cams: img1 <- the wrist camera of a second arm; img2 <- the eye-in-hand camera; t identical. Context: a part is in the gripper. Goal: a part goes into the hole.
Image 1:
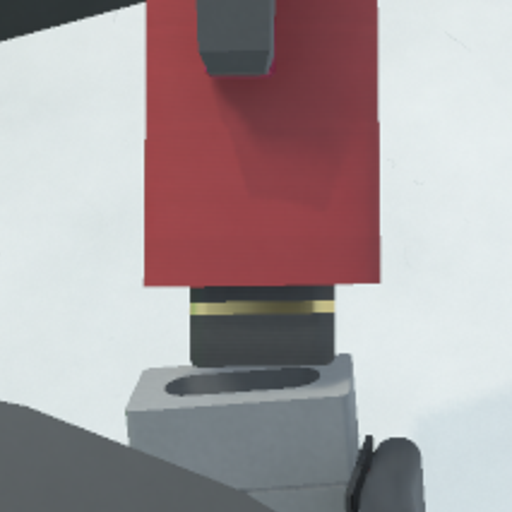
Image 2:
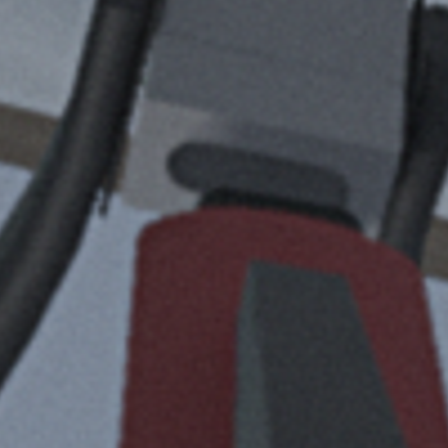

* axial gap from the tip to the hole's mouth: 2 mm
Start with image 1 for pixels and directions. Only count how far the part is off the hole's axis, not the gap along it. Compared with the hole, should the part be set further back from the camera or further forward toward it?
Further back
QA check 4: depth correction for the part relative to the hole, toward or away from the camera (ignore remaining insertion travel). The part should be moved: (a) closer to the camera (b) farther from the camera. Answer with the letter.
b
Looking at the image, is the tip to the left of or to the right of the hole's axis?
right
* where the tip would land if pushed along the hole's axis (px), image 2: (281, 202)
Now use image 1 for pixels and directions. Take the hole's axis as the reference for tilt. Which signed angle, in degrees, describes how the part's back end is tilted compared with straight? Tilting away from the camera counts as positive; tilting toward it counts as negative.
+16°
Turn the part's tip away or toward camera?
away
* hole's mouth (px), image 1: (242, 381)
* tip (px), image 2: (278, 220)
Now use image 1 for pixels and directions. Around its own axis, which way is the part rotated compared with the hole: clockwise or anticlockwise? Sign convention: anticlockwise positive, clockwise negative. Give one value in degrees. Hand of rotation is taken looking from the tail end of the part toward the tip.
0
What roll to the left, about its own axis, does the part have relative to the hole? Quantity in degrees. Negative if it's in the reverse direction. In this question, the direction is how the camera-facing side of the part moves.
0
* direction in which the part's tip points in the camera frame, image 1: [0.02, 0.99, -0.12]
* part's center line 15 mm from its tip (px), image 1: (262, 215)
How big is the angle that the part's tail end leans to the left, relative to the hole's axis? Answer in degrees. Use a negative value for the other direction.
-5
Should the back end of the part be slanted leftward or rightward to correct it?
It should be slanted leftward.
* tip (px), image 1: (262, 365)
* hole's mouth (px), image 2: (257, 179)
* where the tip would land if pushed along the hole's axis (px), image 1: (264, 386)
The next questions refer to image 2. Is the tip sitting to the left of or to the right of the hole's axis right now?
right
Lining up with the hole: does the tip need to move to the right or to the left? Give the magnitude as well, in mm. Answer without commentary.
2 mm left
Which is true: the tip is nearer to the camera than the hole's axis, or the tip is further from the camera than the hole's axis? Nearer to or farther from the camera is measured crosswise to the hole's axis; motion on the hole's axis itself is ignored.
further
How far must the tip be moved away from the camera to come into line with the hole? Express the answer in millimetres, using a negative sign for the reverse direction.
-2
